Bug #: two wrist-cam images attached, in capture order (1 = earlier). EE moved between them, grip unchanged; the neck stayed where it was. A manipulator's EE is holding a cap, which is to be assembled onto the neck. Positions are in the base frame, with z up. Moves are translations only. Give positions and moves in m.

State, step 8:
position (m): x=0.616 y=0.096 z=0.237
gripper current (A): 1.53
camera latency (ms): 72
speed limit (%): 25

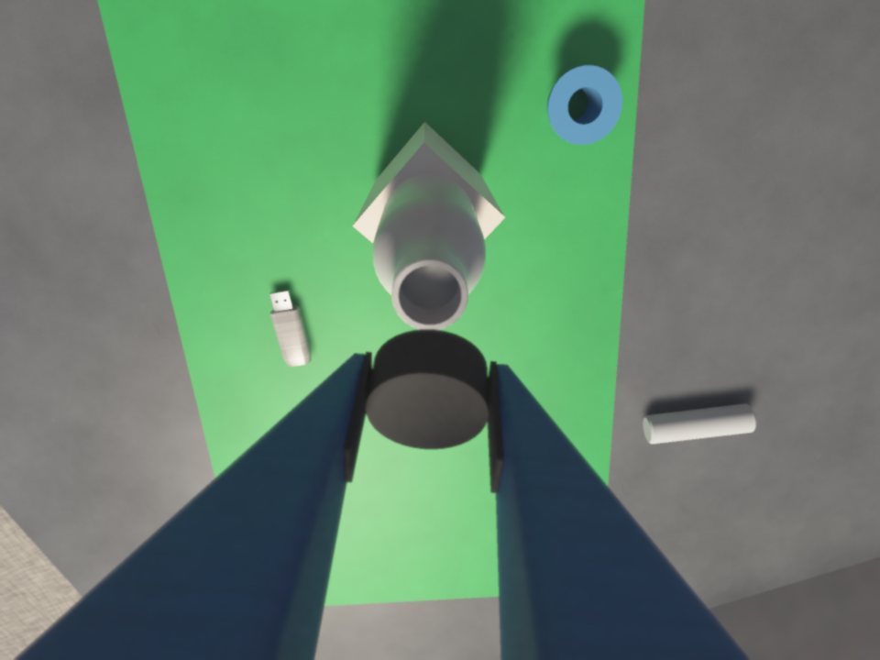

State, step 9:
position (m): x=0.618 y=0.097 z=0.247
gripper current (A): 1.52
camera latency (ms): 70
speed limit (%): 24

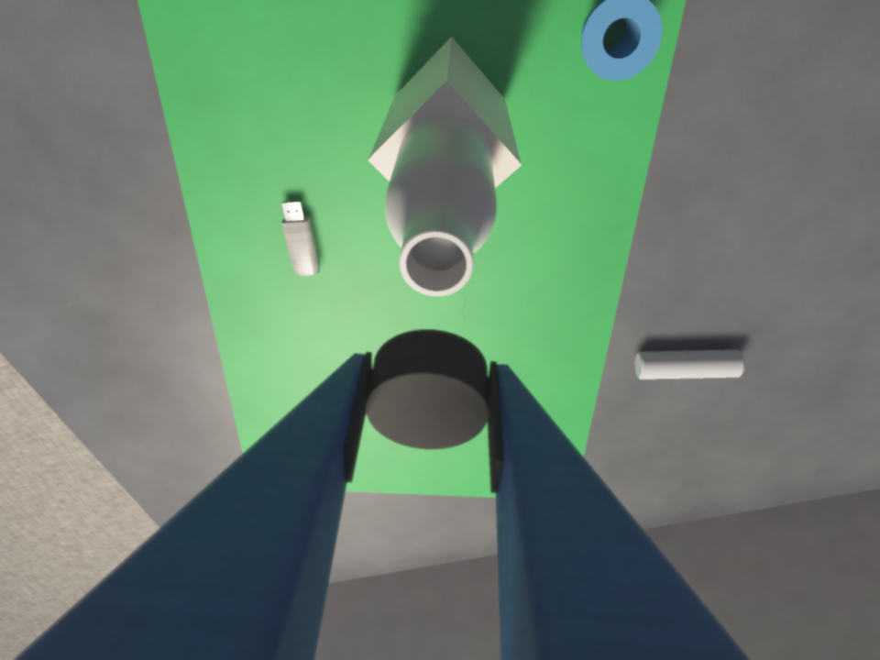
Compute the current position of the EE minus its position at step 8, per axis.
x=0.002 y=0.001 z=0.010
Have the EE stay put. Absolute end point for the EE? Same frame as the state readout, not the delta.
x=0.618 y=0.097 z=0.247
